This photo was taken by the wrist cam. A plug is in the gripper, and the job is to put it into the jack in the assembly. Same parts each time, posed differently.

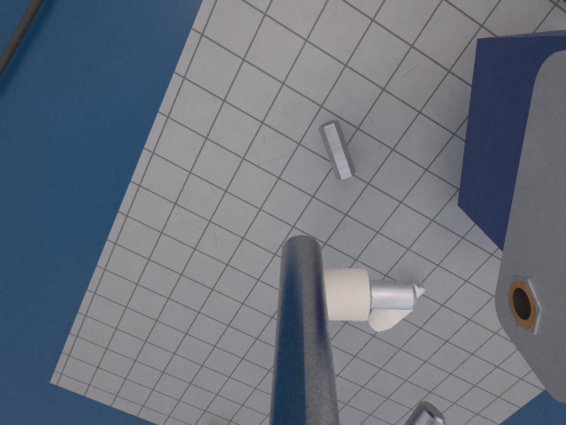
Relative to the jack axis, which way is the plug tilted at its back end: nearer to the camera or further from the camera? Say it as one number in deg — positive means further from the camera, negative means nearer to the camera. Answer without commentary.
-4
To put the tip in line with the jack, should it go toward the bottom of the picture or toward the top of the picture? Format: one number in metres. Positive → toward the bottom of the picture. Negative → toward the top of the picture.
0.004
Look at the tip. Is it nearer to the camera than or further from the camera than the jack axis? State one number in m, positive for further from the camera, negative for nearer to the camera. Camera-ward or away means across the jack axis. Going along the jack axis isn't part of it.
0.004
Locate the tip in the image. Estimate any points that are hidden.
[413, 295]

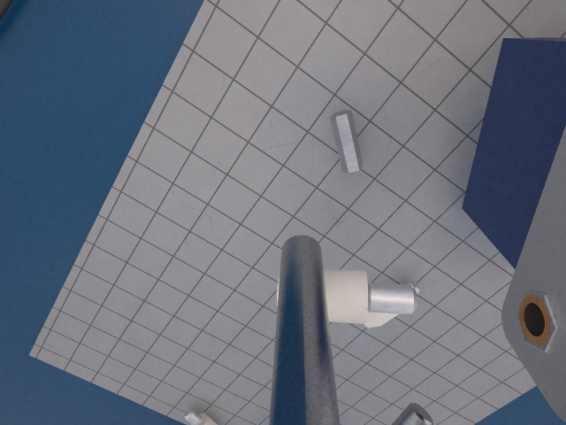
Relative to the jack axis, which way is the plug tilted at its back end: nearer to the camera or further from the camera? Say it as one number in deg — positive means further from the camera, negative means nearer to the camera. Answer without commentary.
3
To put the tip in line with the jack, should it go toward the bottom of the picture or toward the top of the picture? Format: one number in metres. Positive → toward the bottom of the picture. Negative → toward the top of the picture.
0.004
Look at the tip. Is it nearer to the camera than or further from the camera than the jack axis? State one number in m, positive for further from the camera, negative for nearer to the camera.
0.005
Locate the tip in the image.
[414, 299]

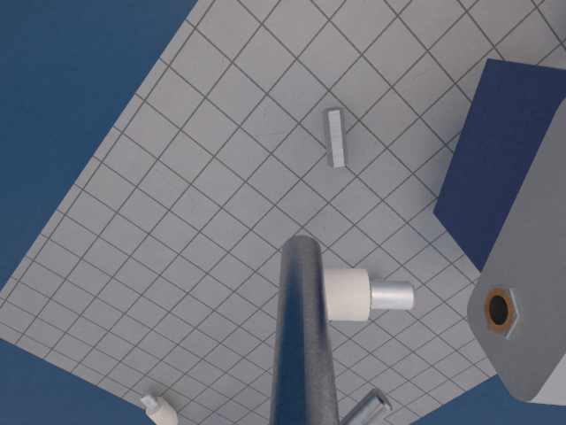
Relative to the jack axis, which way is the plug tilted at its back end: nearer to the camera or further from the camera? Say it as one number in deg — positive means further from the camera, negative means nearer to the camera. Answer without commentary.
6
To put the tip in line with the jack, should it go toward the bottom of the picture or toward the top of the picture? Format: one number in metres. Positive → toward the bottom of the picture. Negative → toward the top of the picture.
0.002
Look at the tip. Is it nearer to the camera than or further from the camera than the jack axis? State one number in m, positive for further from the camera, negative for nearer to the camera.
0.000
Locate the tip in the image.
[413, 295]

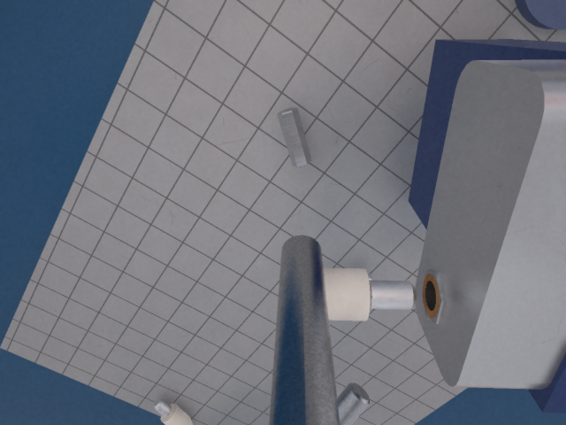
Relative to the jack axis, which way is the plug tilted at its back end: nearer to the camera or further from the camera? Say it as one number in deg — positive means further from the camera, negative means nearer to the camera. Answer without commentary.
0
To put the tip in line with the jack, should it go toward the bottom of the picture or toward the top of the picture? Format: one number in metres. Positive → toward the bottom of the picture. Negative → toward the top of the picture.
0.000
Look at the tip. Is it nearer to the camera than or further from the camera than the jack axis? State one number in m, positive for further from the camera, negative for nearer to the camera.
0.000
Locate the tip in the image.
[413, 295]
